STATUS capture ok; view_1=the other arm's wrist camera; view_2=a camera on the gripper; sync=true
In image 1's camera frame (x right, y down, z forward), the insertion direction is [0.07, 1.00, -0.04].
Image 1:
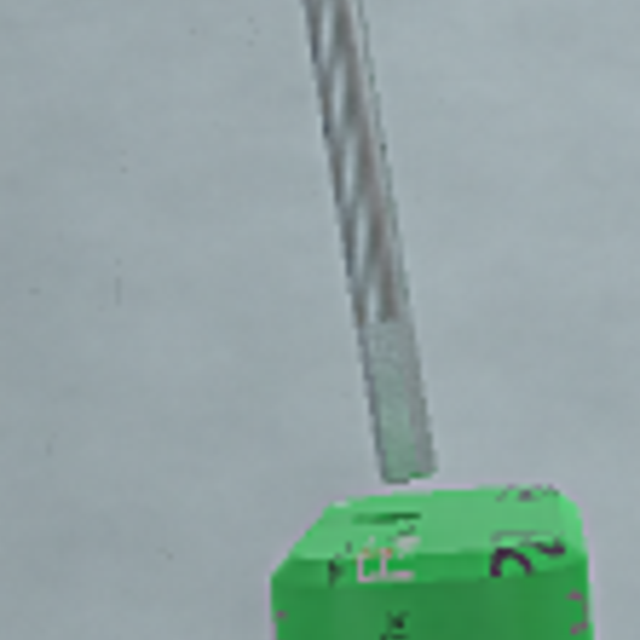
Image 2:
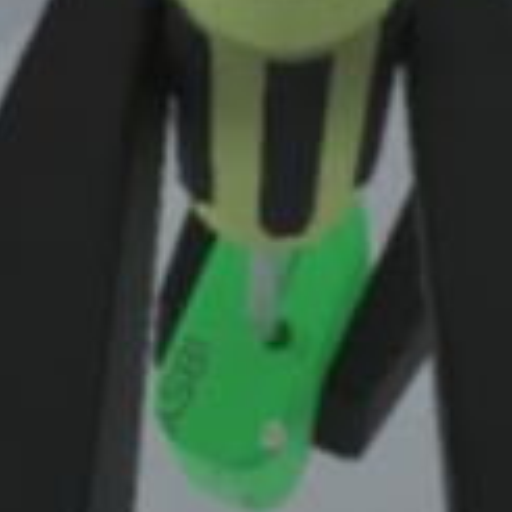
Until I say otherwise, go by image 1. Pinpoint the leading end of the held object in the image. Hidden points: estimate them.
x=409, y=477
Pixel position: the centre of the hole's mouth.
x=386, y=517
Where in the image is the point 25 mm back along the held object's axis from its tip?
x=345, y=85
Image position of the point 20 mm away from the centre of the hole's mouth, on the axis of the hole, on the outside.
x=363, y=198
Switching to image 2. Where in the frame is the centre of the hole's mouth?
x=276, y=334
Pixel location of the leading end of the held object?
x=262, y=328
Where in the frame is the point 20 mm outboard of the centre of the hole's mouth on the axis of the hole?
x=265, y=288
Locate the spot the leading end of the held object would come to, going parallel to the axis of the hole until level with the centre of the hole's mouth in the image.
x=263, y=333
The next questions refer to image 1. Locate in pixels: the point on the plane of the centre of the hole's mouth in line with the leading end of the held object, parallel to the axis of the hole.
x=411, y=514
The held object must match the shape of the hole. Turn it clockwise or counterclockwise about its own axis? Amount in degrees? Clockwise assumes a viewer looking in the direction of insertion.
Can't tell exactly from this view: probably between 46.0° clockwise and 14.0° clockwise. A closer look or another angle would help.
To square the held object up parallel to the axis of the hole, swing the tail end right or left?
right
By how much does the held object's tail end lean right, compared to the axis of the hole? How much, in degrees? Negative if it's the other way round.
-5.1
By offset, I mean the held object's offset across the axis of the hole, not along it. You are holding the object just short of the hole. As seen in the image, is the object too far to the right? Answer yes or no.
Yes
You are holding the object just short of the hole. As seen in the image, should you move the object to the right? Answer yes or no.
No
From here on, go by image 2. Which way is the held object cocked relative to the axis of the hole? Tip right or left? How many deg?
left, 5.3°
